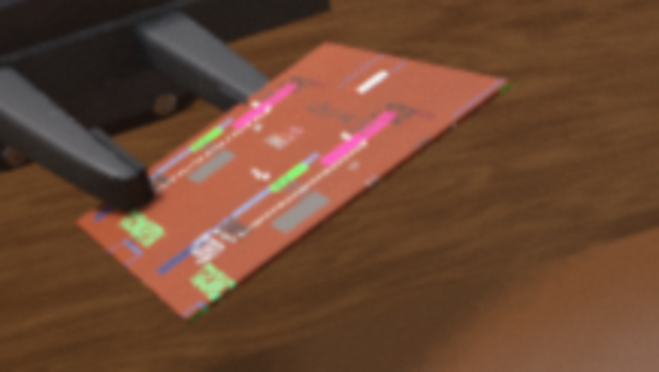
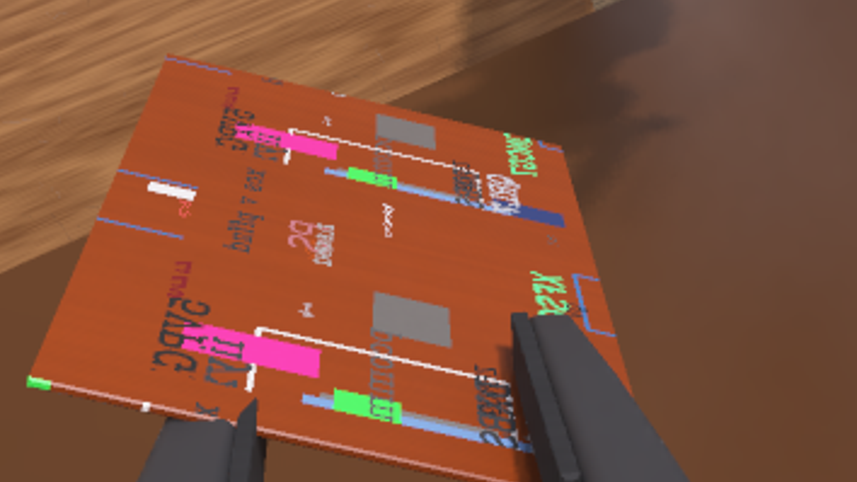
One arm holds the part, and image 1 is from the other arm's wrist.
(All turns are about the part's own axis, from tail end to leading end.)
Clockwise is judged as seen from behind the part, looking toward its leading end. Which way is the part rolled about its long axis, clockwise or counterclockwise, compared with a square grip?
Clockwise
